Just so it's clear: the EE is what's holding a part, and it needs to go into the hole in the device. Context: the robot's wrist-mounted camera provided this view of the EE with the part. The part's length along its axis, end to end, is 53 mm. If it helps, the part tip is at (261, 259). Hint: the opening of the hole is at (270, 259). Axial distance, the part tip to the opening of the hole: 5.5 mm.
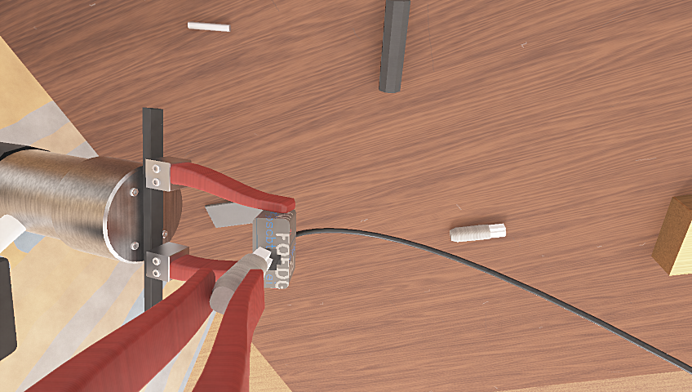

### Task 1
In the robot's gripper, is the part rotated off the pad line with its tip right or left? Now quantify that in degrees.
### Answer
0 degrees

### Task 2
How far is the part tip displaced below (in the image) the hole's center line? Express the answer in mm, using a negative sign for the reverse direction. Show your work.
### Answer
Tip at (261, 259), hole at (270, 259)
Gap along the axis ≈ 5.5 mm
Pushed straight in, it lands at (263, 255)
Its miss has a component of 4.1 px toward the top of the picture
Scale that way ≈ 1.78 px/mm
Offset = 4.1 / 1.78 = 2.3 mm
Final answer: -2.3

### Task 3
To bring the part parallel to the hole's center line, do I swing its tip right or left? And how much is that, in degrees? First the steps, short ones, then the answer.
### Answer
Tip at (261, 259)
50 mm back along its center line: (226, 297)
If it were straight, that would be at (227, 309)
The difference has a component of 1.0 px left
At about 2.65 px/mm, that's 1.0 / 2.65 = 0.4 mm
Its back end leans asin(0.4 / 50) = 0° that way
Final answer: 0 degrees

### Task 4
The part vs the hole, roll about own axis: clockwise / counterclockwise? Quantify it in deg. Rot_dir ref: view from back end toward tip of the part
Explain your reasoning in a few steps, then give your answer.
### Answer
Across its tip, its midline runs from (253, 255) to (269, 262)
Matched to the hole, that would run from (252, 258) to (269, 259)
So it's rolled about 21° clockwise
Final answer: 21 degrees clockwise

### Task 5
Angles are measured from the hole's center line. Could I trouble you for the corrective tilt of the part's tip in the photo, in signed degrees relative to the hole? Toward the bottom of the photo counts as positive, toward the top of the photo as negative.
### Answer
-6°

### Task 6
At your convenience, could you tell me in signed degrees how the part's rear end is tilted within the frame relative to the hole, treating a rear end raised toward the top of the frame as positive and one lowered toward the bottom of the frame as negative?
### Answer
+6°
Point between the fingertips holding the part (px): (233, 287)
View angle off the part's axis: 22 degrees
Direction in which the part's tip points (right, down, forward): [0.03, -0.11, 0.99]
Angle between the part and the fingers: 6 degrees
